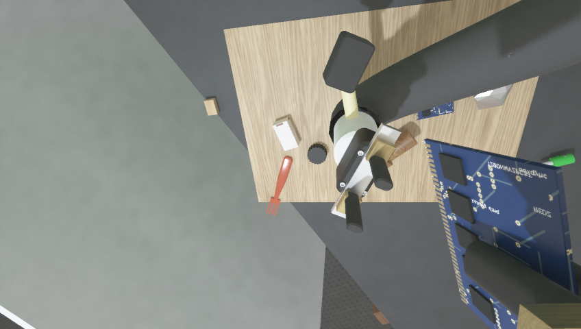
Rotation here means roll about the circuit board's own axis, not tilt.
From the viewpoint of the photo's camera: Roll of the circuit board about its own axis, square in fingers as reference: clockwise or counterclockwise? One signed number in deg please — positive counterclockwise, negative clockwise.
19.6
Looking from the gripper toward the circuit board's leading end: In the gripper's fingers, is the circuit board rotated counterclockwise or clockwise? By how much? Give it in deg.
counterclockwise, 19.6°
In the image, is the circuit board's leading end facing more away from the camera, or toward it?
away
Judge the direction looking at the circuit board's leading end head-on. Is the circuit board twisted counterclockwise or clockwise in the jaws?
clockwise
